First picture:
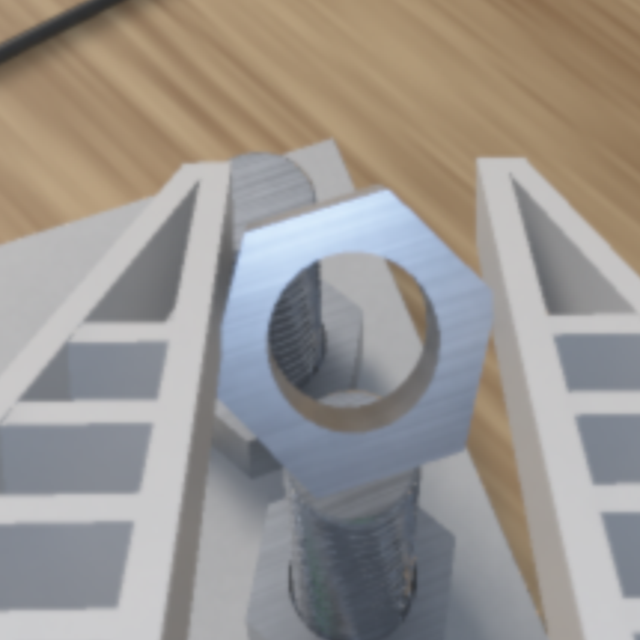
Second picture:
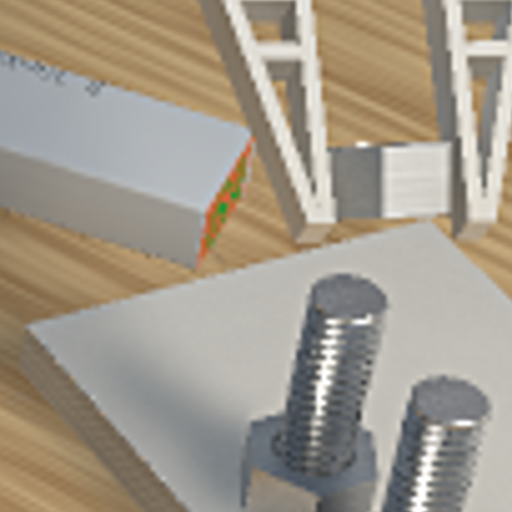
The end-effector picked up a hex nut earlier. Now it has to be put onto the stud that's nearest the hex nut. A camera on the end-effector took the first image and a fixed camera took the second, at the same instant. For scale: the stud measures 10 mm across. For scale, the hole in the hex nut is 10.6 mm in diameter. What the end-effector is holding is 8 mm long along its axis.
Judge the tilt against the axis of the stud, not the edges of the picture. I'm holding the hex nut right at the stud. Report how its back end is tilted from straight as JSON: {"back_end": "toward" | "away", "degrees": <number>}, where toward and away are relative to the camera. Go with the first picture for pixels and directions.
{"back_end": "toward", "degrees": 34}

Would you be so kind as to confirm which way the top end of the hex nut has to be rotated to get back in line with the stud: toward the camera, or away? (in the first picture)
Away

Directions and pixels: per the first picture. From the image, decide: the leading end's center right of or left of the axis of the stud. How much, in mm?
left, 0.3 mm

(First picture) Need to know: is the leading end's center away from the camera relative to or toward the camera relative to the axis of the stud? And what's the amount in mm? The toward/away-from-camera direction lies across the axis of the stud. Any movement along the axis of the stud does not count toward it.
away, 2.9 mm

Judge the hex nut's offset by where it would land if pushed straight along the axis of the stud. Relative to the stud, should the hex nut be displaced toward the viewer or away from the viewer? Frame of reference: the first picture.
Toward the viewer
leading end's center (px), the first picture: (346, 322)
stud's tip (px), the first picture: (352, 453)
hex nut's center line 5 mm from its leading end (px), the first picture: (350, 333)
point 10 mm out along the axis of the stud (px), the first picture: (351, 390)
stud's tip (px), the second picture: (349, 296)
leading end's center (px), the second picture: (379, 217)
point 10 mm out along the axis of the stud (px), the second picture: (365, 229)
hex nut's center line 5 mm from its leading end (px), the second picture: (378, 175)
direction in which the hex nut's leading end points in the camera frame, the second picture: [0.05, 0.98, 0.17]
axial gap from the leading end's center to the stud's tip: 13.9 mm
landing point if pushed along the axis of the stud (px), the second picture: (357, 310)
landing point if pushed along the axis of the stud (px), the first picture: (347, 414)

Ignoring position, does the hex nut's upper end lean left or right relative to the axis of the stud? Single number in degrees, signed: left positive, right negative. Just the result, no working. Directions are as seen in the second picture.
15

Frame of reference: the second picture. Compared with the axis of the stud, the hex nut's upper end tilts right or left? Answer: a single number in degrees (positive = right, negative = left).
-15
